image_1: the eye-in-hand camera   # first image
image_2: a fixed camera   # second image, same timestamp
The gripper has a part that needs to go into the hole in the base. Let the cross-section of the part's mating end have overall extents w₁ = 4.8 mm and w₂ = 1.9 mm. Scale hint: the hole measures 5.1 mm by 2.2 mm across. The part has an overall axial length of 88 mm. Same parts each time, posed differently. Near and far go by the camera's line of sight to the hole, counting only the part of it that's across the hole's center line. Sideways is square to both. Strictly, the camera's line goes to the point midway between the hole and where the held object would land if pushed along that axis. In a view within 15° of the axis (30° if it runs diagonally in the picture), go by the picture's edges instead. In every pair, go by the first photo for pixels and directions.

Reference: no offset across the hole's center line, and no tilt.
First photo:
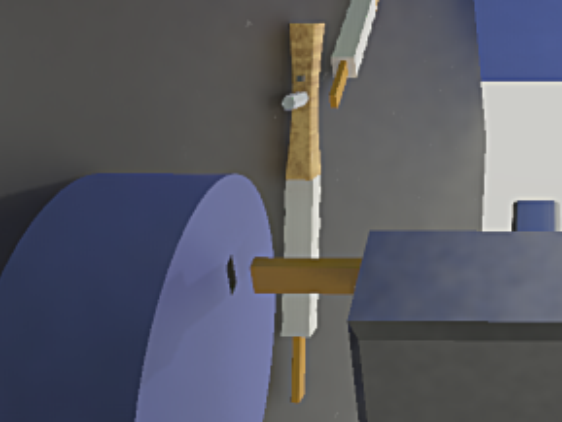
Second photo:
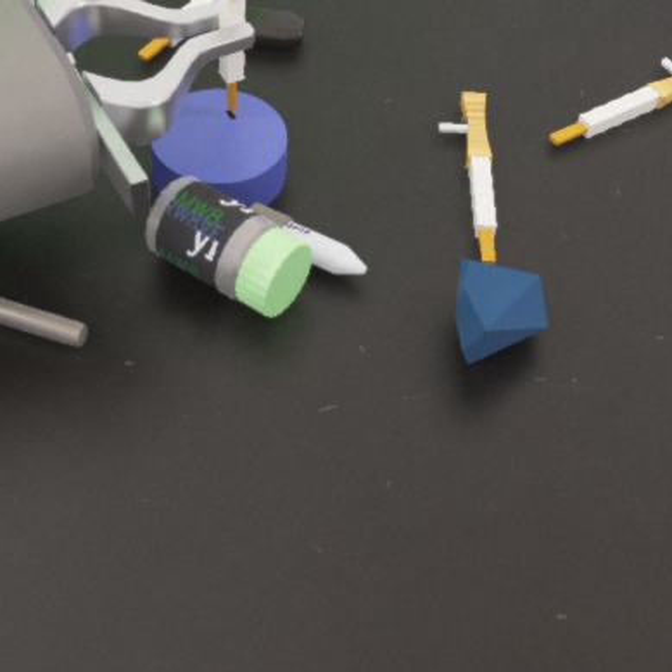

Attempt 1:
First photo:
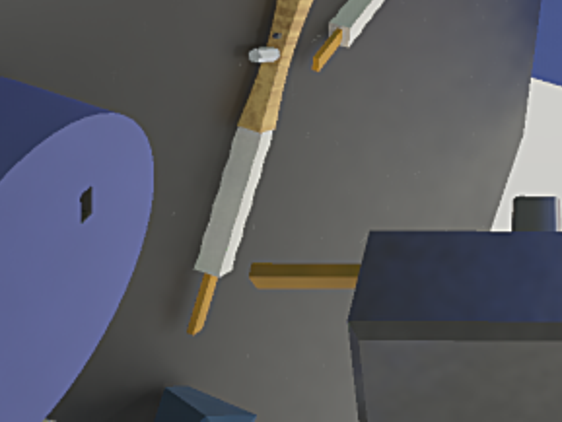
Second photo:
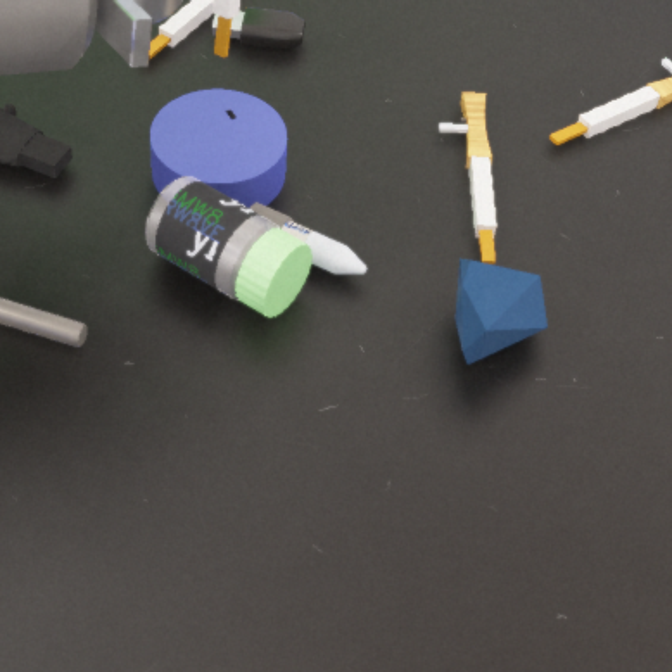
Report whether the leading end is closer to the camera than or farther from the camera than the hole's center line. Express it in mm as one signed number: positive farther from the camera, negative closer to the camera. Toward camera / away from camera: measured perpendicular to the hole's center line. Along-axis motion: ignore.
-3.6
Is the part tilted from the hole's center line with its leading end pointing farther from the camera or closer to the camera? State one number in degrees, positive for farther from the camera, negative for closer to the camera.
0
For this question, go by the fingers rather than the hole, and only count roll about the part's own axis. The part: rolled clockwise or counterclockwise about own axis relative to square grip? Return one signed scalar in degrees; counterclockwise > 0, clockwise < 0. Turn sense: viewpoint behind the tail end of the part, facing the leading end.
26
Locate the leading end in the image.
(253, 275)
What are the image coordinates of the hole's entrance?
(86, 204)
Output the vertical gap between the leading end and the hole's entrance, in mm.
27.7

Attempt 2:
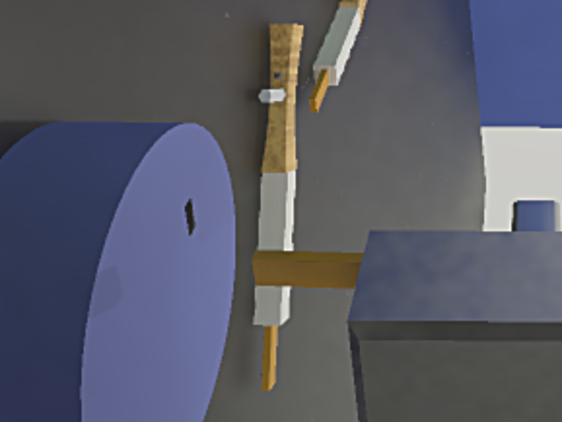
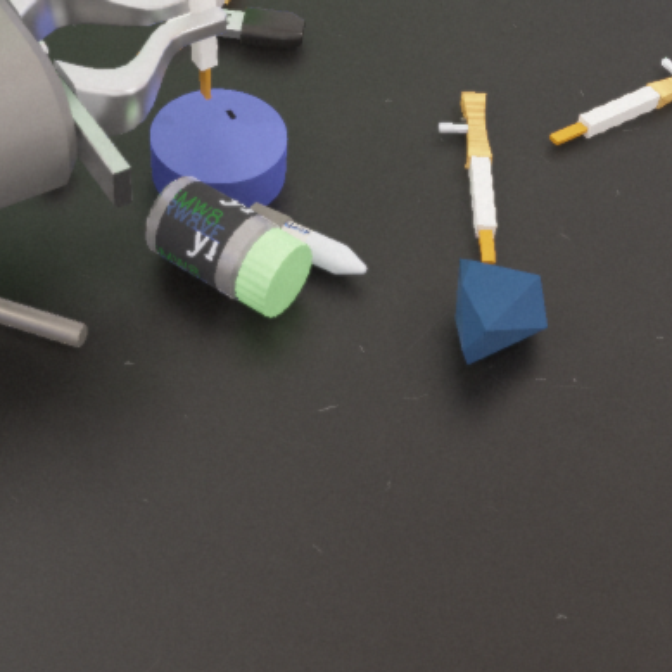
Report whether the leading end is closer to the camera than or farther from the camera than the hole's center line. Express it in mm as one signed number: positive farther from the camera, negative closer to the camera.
-8.0
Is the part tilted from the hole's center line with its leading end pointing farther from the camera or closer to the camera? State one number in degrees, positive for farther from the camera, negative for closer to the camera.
1
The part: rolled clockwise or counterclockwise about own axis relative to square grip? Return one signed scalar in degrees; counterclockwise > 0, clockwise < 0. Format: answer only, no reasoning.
0
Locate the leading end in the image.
(255, 267)
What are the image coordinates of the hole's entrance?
(190, 217)
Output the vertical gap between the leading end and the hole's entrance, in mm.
12.8

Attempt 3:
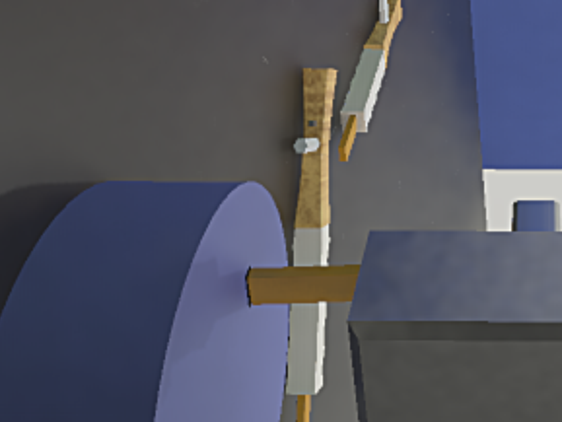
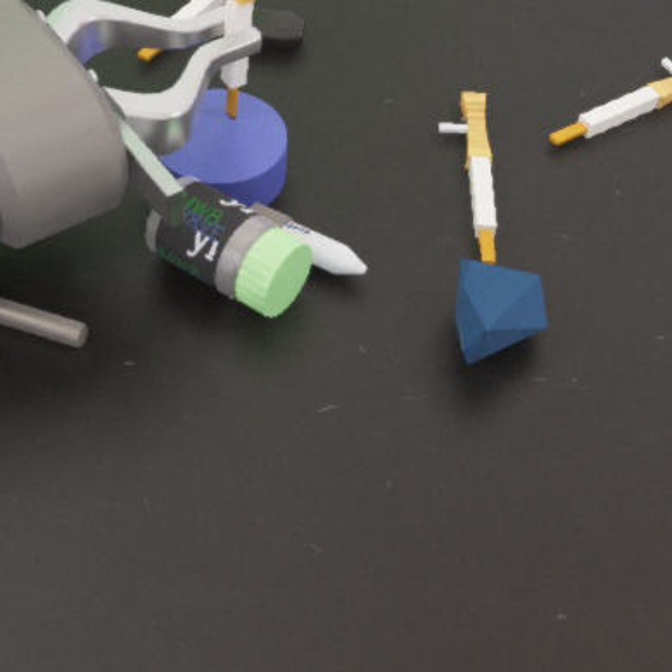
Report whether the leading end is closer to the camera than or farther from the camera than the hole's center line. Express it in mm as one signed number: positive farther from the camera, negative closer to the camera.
-0.1
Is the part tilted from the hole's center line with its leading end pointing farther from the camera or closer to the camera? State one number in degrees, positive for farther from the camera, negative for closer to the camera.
-3
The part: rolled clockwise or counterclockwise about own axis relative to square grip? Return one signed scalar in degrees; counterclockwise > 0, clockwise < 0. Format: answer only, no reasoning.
0
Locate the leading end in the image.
(251, 286)
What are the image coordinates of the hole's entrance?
(249, 286)
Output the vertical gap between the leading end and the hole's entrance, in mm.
0.2
